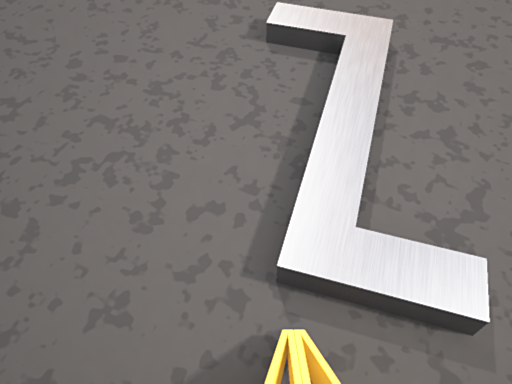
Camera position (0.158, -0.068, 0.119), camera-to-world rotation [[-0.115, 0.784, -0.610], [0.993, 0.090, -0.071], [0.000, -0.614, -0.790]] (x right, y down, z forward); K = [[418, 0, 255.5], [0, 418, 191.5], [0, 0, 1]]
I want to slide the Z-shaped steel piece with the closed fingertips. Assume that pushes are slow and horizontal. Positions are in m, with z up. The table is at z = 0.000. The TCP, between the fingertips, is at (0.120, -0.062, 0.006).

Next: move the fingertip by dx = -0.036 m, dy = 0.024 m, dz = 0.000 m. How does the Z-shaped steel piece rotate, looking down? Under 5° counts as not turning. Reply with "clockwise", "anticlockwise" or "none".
anticlockwise

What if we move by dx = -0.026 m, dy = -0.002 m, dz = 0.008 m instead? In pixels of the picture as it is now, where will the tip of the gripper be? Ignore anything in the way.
(294, 242)

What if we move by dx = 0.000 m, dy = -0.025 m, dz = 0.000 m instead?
(201, 329)

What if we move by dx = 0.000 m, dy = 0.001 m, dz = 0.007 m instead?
(297, 331)
